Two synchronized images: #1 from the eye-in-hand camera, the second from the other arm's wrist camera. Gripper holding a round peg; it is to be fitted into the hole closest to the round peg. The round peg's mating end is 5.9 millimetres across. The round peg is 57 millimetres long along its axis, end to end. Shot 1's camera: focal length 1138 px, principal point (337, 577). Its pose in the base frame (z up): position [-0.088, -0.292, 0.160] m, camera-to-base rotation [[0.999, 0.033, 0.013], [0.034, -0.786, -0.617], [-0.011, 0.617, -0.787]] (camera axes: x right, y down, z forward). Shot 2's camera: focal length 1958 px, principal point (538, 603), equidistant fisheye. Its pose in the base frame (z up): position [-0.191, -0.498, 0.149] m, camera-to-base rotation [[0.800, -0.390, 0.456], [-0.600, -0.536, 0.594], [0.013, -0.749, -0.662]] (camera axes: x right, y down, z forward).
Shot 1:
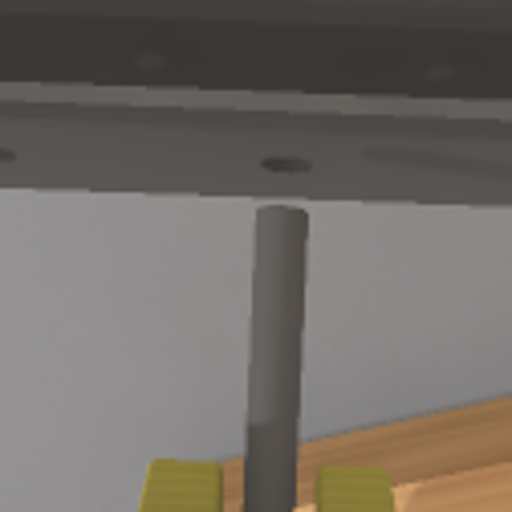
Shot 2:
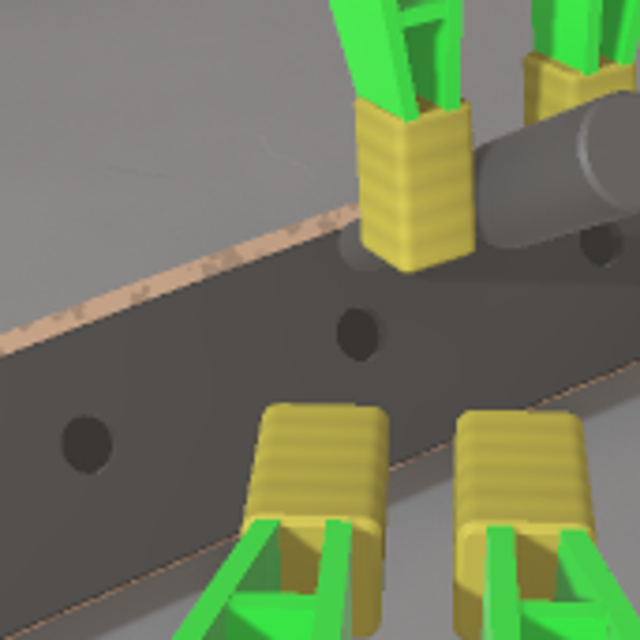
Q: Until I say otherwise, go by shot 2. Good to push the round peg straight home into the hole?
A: No. Shift the round peg 9.6 mm toward the bottom of the picture and 0.7 mm away from the viewer. Then slide it straight in.
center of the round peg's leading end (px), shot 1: (282, 212)
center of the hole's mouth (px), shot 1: (286, 165)
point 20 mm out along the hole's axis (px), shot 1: (281, 337)
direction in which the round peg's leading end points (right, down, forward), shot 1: [0.05, -1.00, -0.05]
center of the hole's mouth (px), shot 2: (361, 333)
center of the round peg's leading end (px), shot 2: (363, 245)
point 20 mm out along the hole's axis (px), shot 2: (441, 314)
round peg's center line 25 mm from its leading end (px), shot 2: (465, 208)
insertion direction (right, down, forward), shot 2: [-0.50, -0.02, 0.86]
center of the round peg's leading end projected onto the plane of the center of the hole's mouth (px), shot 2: (334, 254)
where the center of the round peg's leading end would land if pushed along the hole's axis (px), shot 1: (284, 139)
